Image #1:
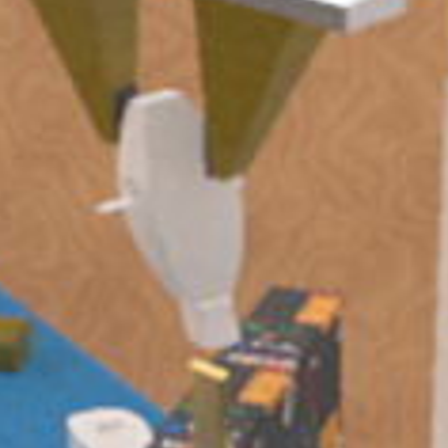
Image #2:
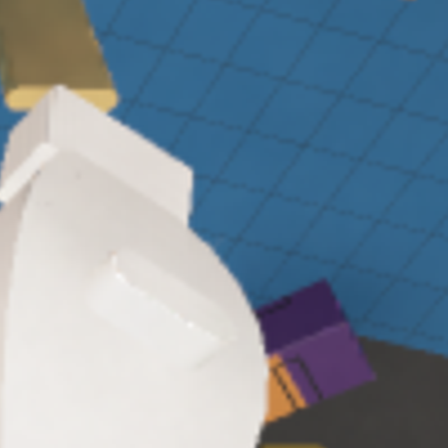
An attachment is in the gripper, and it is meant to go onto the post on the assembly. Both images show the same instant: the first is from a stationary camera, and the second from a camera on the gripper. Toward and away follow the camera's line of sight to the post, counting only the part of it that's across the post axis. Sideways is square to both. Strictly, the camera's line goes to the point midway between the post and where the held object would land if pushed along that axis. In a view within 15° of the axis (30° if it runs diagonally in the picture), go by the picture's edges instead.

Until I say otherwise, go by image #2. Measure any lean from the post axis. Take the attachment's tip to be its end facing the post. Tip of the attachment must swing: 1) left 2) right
1
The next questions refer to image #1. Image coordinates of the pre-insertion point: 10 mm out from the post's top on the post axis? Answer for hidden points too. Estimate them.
(207, 331)
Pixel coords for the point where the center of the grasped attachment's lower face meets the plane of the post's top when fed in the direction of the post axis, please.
(214, 372)
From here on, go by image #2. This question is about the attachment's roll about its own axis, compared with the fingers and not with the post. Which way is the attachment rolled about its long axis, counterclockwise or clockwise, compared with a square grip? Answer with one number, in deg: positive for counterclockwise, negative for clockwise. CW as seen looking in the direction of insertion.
-26
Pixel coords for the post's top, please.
(62, 99)
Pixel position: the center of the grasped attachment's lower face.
(100, 152)
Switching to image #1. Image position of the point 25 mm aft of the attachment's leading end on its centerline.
(189, 237)
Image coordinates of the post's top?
(208, 369)
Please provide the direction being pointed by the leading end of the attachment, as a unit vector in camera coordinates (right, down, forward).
[0.18, 0.94, 0.29]
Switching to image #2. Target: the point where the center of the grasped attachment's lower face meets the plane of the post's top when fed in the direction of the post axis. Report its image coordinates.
(83, 101)
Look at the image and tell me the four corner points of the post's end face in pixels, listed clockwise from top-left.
(10, 87), (120, 89), (113, 112), (4, 109)
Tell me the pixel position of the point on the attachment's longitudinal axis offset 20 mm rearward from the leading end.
(79, 280)
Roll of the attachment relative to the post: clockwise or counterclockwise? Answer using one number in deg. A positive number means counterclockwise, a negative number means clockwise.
-25
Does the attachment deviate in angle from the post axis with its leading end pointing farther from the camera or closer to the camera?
Farther
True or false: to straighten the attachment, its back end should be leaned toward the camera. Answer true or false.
false
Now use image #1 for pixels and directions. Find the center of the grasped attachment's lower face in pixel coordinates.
(214, 341)
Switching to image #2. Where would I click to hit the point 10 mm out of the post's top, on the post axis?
(82, 162)
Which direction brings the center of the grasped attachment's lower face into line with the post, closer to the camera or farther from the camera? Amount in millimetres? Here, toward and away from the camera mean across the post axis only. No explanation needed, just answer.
1 mm closer
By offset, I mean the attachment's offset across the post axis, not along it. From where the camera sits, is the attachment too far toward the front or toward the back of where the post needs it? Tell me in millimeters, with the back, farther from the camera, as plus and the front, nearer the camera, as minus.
+1 mm
